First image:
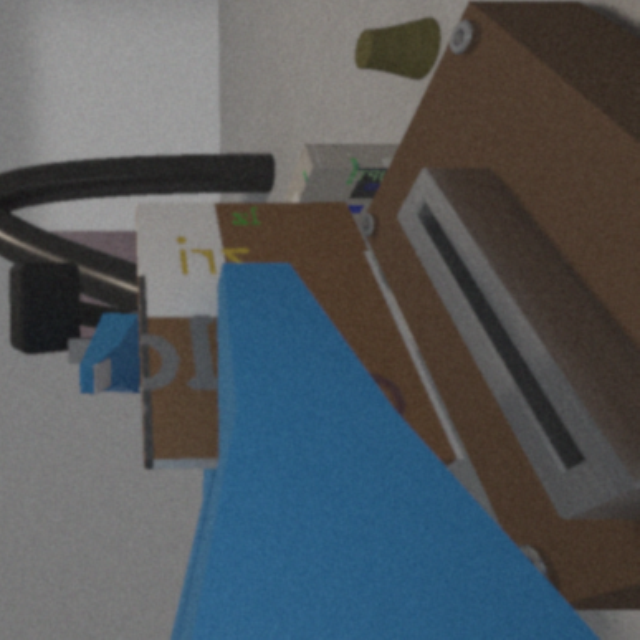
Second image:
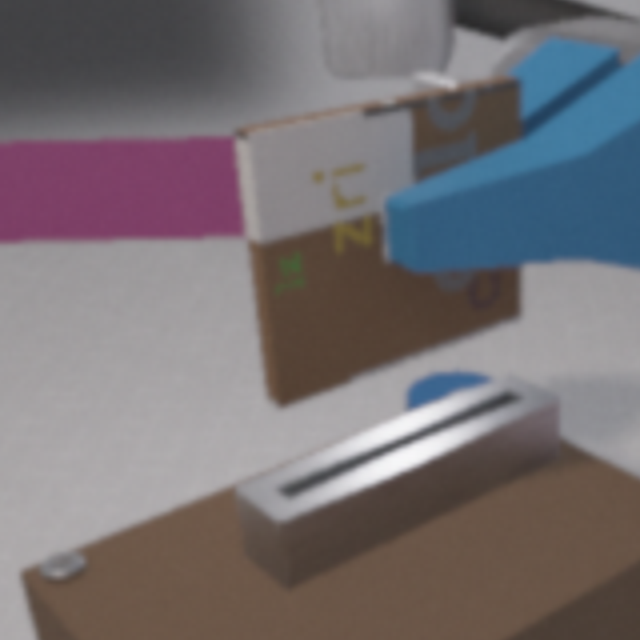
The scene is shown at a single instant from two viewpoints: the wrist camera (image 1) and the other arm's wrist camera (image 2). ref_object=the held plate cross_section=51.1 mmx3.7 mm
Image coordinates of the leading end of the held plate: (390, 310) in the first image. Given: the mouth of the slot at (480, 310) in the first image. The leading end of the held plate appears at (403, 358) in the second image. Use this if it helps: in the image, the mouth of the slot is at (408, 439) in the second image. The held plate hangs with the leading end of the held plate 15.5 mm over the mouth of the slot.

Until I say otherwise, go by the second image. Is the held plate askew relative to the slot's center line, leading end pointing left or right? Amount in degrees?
0°
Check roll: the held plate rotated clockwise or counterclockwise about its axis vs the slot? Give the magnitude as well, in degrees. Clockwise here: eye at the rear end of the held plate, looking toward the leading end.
0°
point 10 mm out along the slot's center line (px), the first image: (422, 310)
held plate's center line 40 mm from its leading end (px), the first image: (156, 310)
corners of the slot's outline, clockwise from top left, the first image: (423, 201), (582, 459), (563, 470), (415, 215)
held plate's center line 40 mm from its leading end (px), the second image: (390, 120)
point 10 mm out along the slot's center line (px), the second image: (405, 388)
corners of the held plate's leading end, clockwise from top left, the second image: (266, 402), (508, 314), (522, 320), (279, 410)
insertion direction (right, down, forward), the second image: [0.02, 0.89, 0.46]
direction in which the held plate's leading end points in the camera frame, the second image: [0.02, 0.89, 0.46]
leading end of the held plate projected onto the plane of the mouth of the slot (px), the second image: (408, 439)
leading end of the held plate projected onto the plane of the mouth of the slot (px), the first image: (480, 310)
